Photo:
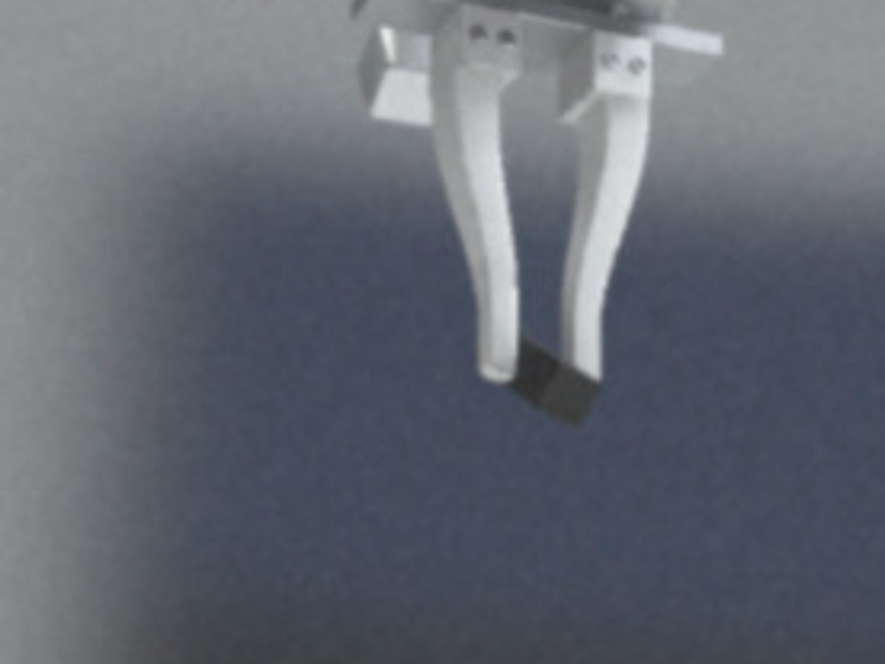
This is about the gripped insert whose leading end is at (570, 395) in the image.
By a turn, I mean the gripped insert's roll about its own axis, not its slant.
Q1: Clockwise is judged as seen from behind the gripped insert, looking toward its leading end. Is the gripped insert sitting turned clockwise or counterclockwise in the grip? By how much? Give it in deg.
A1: 18 deg counterclockwise

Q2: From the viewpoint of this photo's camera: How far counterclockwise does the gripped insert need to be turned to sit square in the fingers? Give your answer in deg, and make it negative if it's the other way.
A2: +18

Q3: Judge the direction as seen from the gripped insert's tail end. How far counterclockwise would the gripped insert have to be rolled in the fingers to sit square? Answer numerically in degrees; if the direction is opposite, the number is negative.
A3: -18
